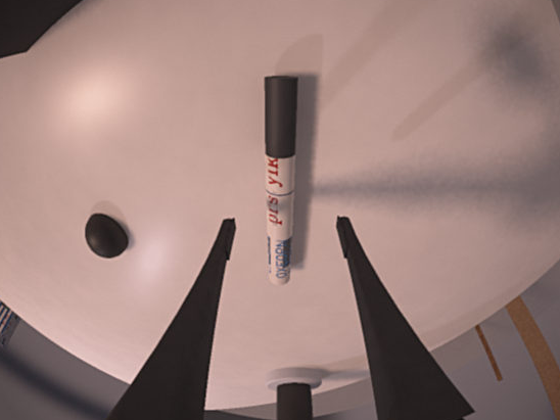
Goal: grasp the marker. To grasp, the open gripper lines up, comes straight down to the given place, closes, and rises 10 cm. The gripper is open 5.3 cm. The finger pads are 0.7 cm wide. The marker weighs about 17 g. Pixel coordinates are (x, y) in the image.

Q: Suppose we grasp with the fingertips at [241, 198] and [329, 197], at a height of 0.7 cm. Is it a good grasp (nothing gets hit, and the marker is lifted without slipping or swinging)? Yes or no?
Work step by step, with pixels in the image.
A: Way in: clear.
The fingers overlap it by 0.9 cm from their tips.
Width at the pads: 1.5 cm
Once gripped, the pads press on it head-on.
Weight: about 17 g
Center of mass: [279, 199], 0.0 cm horizontally from the middle of where it's gripped
The pads can hold that.
Answer: Yes
